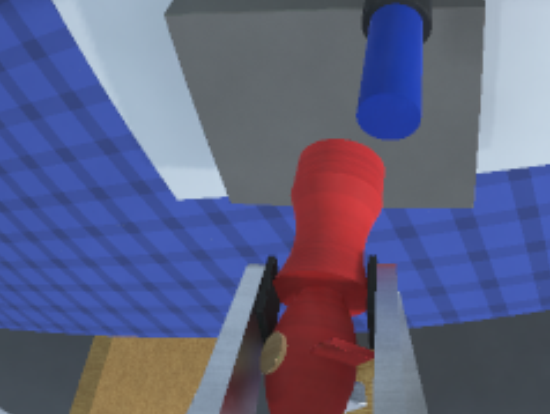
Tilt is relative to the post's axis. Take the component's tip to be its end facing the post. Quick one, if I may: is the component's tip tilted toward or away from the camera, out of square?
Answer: Toward

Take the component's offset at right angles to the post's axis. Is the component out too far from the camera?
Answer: Yes

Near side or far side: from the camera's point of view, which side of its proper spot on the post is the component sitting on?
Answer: Far side

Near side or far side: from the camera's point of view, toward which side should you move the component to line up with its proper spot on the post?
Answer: Near side

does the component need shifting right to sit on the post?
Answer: yes
